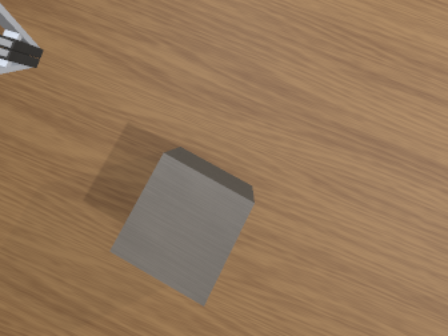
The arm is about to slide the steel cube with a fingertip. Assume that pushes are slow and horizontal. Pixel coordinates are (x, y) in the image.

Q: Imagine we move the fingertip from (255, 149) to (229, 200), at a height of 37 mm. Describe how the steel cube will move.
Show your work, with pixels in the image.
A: In the image, it goes mostly down.
The center of mass is at (190, 214). Projected to the push's height, it's at (187, 218).
The push's line passes right of the center of mass.
Pushing down, right of the center of mass, turns it clockwise.
Answer: It slides, and turns clockwise by about 15° (seen from above).
